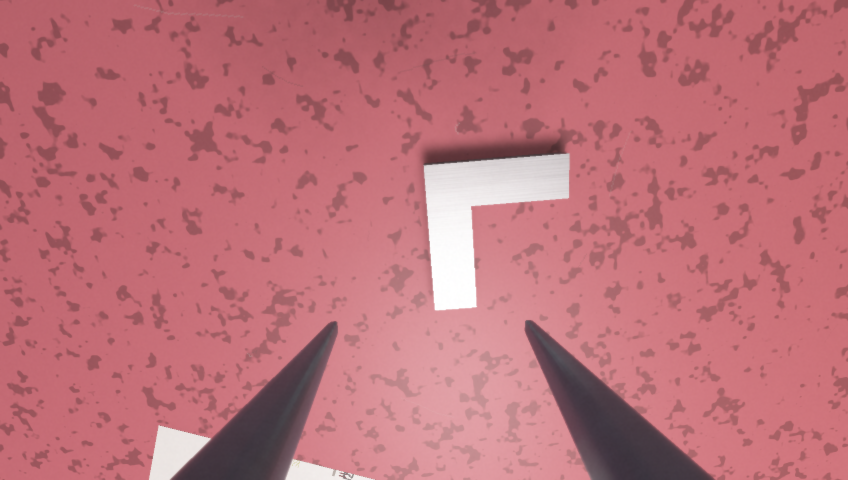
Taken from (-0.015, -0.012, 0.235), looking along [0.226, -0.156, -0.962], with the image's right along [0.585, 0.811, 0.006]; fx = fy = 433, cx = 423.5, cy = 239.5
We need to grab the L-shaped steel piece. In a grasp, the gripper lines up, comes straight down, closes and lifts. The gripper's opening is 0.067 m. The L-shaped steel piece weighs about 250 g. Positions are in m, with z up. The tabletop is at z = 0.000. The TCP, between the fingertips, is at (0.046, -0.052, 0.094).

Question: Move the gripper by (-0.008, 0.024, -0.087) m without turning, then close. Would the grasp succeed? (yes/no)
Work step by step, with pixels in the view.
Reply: Open fingertips: (394, 216) and (518, 216)
Their height above the table: 0.007 m
Way in: clear.
The fingers overlap it by 0.003 m from their tips.
Width at the pads: 0.023 m
Once gripped, the pads press on it head-on.
Weight: about 250 g
Center of mass: (475, 214), 0.014 m horizontally from the middle of where it's gripped
The pads can hold that.
Answer: yes
